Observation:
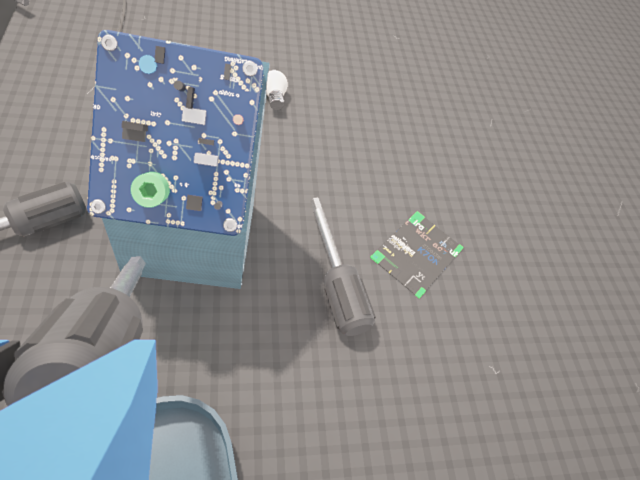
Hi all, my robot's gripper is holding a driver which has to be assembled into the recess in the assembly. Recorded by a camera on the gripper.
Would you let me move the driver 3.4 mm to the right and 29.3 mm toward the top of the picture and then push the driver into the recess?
Not yet. Tilt the driver's back end 6 degrees to the left, pivoting on its tip. Turn it 9 degrees clockwise, as seen from its back end. Then make that move, and push it straight in.
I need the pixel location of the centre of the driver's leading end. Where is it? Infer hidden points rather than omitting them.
[137, 263]
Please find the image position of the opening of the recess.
[148, 190]
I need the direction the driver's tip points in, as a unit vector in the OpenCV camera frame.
[-0.20, -0.23, 0.95]
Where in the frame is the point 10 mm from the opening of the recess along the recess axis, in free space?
[142, 193]
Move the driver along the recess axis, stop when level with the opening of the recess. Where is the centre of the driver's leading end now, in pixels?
[145, 255]
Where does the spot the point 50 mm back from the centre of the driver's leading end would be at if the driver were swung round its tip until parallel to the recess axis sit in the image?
[92, 306]
